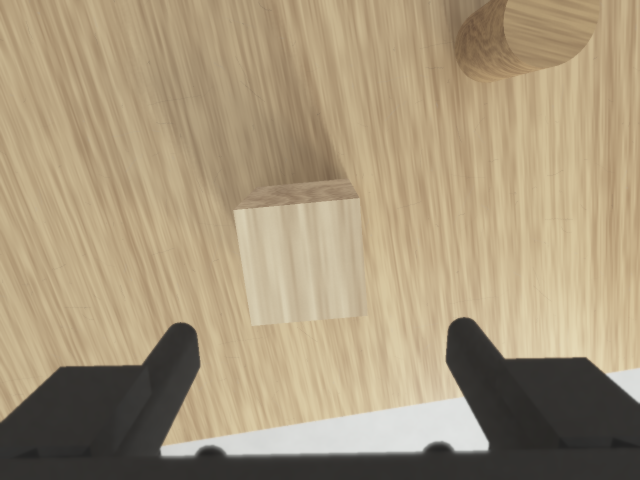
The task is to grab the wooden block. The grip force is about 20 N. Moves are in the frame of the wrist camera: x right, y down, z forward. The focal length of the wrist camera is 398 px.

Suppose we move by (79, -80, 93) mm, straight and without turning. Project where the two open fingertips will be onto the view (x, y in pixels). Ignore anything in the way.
(397, 153) and (537, 150)

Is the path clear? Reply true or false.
false

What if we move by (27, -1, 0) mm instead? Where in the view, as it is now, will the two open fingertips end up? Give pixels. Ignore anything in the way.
(285, 344) and (530, 340)

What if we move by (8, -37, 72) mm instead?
(260, 231) and (415, 228)
